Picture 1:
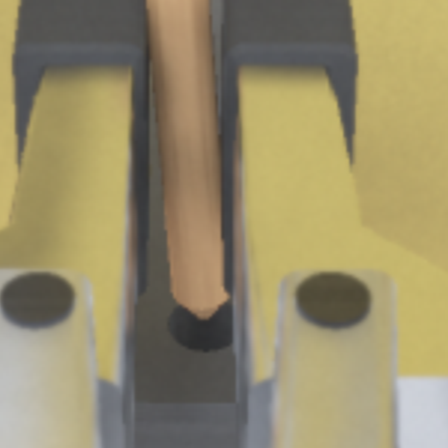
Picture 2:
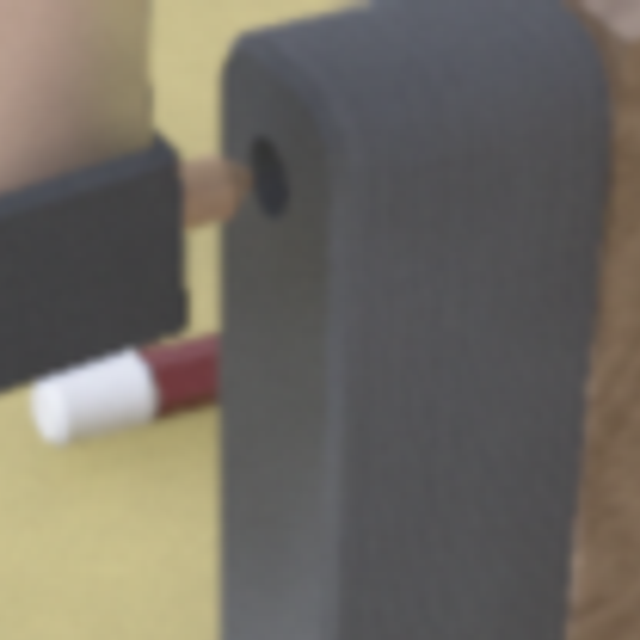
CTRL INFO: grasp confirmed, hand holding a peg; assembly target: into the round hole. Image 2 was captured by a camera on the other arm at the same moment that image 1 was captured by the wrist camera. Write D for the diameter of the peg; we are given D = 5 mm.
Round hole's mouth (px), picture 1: [205, 324]
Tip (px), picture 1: [204, 314]
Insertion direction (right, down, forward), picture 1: [0.00, 0.83, 0.55]
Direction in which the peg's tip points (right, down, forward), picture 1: [0.07, 0.83, 0.55]
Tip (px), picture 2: [249, 177]
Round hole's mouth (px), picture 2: [268, 178]
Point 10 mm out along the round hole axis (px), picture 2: [155, 206]
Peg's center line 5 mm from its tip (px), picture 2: [195, 193]
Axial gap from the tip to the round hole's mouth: 1.7 mm
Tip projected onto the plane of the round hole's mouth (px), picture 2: [269, 172]
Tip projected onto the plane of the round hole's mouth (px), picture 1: [204, 328]
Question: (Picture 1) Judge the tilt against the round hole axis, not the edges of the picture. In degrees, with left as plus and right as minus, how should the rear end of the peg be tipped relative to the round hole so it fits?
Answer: -4°
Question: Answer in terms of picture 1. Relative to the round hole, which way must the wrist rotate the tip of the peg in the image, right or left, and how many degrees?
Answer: Left, 4 degrees
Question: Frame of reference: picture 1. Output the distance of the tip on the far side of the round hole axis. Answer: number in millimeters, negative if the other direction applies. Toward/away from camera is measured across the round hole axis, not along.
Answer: -0.5
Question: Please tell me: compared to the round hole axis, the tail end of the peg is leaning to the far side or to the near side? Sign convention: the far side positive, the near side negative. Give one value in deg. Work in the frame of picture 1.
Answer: 0
